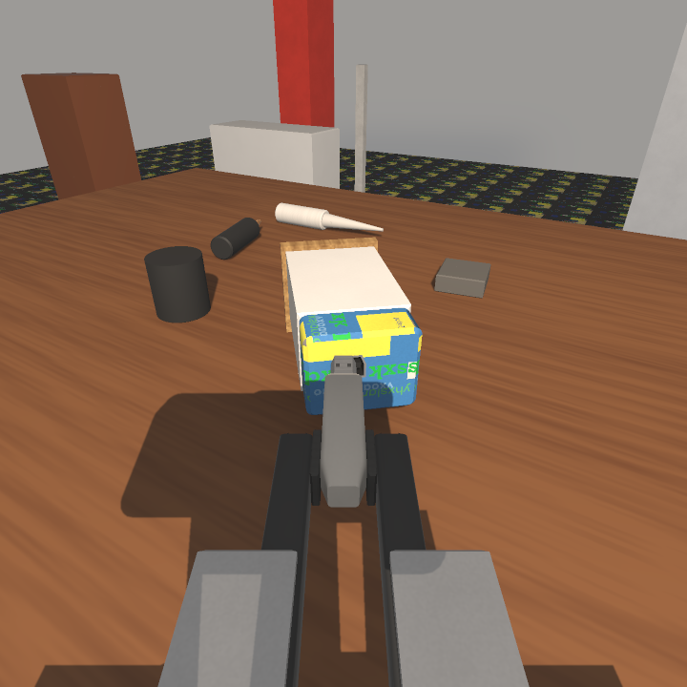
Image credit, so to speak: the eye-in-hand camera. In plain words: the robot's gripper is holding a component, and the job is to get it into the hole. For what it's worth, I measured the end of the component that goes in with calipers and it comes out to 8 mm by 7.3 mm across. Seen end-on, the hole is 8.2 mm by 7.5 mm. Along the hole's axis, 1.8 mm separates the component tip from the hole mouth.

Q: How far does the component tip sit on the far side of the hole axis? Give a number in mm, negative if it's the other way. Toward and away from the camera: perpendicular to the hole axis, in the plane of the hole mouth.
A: -3

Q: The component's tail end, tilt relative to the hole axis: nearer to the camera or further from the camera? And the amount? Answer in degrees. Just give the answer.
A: 2 degrees nearer

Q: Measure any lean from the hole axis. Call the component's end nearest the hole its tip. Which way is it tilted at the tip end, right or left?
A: right

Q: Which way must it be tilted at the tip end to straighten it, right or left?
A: left

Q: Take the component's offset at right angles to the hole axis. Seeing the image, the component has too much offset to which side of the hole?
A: The left

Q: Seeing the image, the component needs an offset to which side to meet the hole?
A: The right

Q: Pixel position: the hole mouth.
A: (351, 367)

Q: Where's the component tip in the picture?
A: (343, 364)

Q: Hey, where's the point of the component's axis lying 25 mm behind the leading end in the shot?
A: (343, 414)

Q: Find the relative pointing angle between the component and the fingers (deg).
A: 0

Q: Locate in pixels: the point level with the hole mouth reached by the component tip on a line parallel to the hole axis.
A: (342, 361)

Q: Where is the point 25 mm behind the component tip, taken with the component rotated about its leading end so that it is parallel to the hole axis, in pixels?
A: (358, 414)
